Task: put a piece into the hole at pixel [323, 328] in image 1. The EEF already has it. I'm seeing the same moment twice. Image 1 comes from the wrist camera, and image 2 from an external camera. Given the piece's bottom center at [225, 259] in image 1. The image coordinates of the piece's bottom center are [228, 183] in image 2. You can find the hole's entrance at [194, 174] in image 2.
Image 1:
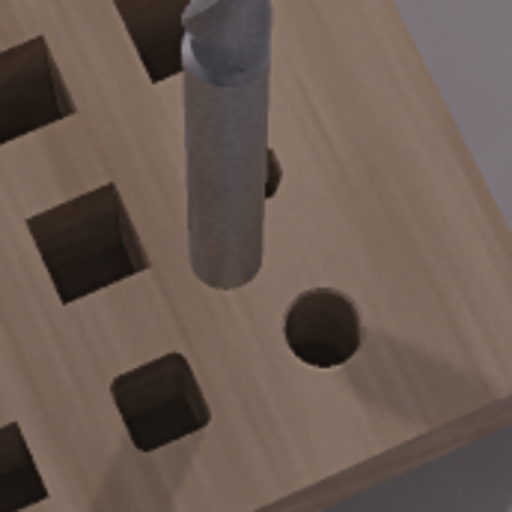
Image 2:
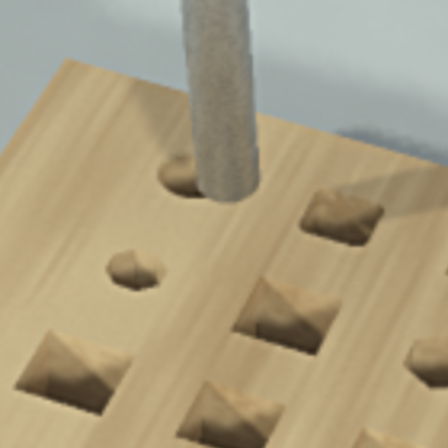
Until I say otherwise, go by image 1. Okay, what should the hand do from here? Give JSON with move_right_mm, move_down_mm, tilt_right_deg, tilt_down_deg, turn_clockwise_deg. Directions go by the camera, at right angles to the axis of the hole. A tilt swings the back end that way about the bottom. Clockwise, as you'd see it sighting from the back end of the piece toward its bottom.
{"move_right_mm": 11.8, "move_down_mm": 5.9, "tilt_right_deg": 0, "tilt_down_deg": 10, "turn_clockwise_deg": 0}
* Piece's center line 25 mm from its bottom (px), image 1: [226, 153]
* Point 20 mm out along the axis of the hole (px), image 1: [334, 284]
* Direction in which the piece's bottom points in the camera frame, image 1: [0.00, 0.41, 0.91]
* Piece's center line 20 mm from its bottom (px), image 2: [220, 78]
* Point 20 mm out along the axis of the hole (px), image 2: [202, 60]
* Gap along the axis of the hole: 9.3 mm
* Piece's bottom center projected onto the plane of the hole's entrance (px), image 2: [224, 236]
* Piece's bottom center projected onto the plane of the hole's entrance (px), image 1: [225, 281]
